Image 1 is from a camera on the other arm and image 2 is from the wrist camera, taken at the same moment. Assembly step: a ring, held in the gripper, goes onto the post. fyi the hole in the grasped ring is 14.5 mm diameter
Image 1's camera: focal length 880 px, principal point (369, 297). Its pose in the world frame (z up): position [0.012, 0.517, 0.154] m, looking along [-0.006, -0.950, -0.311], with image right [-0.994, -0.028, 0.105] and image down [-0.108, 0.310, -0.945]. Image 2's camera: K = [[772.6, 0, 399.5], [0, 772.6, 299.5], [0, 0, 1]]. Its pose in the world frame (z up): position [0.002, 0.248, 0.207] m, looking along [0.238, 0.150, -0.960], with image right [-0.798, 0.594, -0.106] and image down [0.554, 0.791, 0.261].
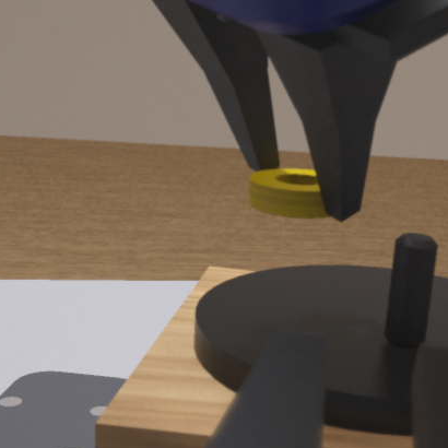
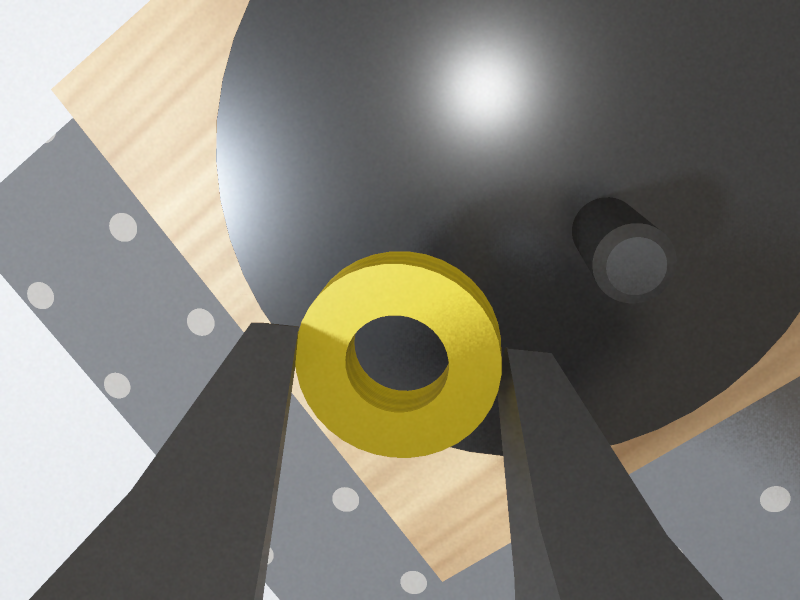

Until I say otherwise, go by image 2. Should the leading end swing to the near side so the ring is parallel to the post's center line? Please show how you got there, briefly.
If it were straight, the ring would be seen about 19° from end-on
It's seen about 22° from end-on
Its rear end leans 22 - 19 = 3° to the far side, so its leading end points to the near side
So: No

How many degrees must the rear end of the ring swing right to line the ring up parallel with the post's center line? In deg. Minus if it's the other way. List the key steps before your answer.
Leading end at (402, 345)
10 mm back along its center line: (394, 371)
If it were straight, that would be at (395, 369)
The difference has a component of 1.2 px left
At about 7.26 px/mm, that's 1.2 / 7.26 = 0.2 mm
Its rear end leans asin(0.2 / 10) = 1° that way, so its leading end points right
So: 1

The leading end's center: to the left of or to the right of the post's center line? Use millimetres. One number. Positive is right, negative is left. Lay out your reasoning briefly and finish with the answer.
Leading end at (402, 345), post at (636, 266)
Gap along the axis ≈ 2.9 mm
Pushed straight on, it lands at (404, 339)
Its miss has a component of 239.9 px left
Scale that way ≈ 6.86 px/mm
Offset = 239.9 / 6.86 = 35.0 mm
So: -35.0

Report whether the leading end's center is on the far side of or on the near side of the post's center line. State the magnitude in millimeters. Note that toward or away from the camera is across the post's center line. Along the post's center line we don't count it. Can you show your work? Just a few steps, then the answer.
Image 2: leading end at (402, 345), post at (636, 266)
Image 1: leading end at (299, 205), post at (417, 236)
Let g be the gap along the axis, d the offset away from image 2's camera, and s the offset to the right in image 2
s ≈ -35.0 mm
In image 2 it looks -12.1 mm out along the axis: 0.29 g + 0.81 d + 0.51 s = -12.1
In image 1 it looks 4.8 mm out along the axis: 0.97 g - 0.22 d - 0.09 s = 4.8
Solving: g = 3.1 mm, d = 6.0 mm
So: Far side, 6.0 mm
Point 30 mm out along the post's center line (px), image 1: (431, 127)
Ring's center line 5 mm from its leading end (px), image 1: (300, 188)
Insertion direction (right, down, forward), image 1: [-0.10, 0.94, 0.31]
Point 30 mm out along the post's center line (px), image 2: (689, 328)
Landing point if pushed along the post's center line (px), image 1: (298, 215)
